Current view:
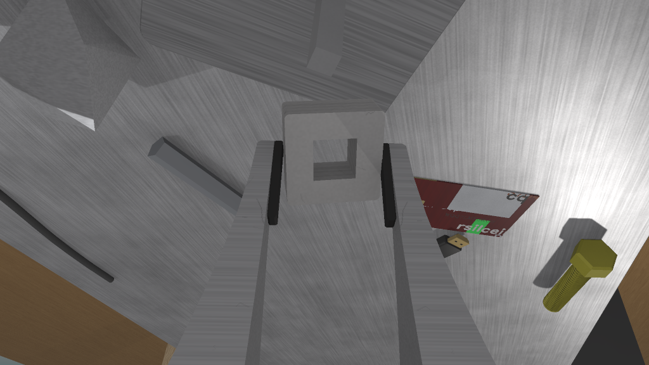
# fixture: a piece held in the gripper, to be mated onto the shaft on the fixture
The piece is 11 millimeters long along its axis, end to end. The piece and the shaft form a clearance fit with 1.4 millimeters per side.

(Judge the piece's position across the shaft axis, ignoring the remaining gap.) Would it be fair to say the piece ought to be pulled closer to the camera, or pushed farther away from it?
pulled
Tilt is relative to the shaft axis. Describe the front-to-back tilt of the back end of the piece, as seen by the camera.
Leaning toward the camera
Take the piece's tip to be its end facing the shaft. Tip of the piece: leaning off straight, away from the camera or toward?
Away
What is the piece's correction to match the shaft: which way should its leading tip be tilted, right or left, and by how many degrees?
Right, 10 degrees
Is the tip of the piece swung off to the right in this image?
No.
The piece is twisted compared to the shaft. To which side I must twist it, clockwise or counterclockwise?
Clockwise
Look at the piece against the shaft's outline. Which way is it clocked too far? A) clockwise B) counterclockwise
B
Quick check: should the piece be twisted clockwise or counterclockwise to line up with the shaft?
clockwise
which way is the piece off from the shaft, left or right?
right
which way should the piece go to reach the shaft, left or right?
left
